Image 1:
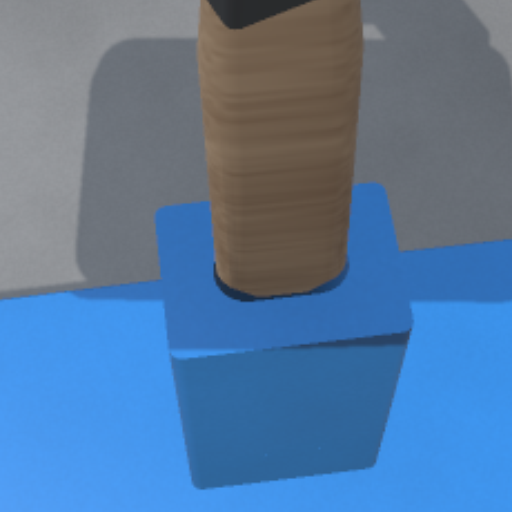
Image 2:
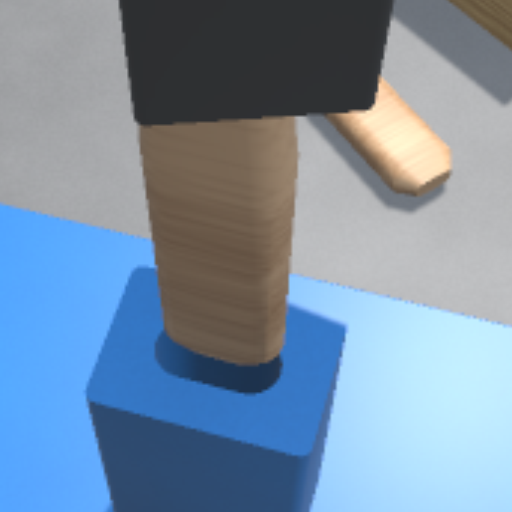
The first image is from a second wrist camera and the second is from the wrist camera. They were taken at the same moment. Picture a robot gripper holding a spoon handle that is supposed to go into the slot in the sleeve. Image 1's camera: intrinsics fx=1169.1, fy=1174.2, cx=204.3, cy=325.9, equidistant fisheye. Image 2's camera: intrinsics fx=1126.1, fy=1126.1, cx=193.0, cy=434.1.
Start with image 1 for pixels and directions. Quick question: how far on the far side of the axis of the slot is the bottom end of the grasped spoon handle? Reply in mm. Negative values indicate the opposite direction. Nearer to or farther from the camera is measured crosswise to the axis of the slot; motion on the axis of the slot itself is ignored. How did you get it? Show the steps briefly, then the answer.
Image 1: leading end at [281, 279], slot at [281, 266]
Image 2: leading end at [224, 344], slot at [217, 357]
Let g be the gap along the axis, d the offset away from image 1's camera, and s the offset to the right in image 1
s ≈ 0.0 mm
In image 1 it looks -1.4 mm out along the axis: 0.48 g + 0.88 d = -1.4
In image 2 it looks 1.5 mm out along the axis: 0.49 g - 0.78 d + 0.39 s = 1.5
Solving: g = 0.3 mm, d = -1.7 mm
So: -1.7
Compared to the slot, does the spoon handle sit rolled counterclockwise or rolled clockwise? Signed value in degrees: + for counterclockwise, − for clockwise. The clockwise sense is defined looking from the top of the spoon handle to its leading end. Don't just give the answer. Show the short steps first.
Across its leading end, its midline runs from [243, 283] to [319, 275]
Matched to the slot, that would run from [243, 283] to [318, 274]
So it's rolled about 1° clockwise
So: -1
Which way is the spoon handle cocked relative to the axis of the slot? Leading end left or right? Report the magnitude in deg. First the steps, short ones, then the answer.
Leading end at [281, 279]
30 mm back along its center line: [280, 113]
If it were straight, that would be at [284, 128]
The difference has a component of 4.3 px left
At about 10.59 px/mm, that's 4.3 / 10.59 = 0.4 mm
Its top leans asin(0.4 / 30) = 1° that way, so its leading end points right
So: 1° right
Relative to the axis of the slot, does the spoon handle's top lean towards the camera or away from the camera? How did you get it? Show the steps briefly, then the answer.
If it were straight, the spoon handle would be seen about 28° from end-on
It's seen about 31° from end-on
Its top leans 31 - 28 = 3° away from the camera, so its leading end points towards the camera
So: away
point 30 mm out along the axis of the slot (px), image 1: [285, 115]
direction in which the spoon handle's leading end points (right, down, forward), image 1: [0.05, 0.49, 0.87]
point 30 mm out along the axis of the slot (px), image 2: [215, 206]
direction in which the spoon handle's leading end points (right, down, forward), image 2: [0.04, 0.38, 0.92]
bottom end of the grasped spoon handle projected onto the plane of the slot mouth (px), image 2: [224, 345]
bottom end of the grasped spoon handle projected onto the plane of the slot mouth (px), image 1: [281, 280]
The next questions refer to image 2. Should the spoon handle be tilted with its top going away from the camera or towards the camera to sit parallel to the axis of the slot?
away
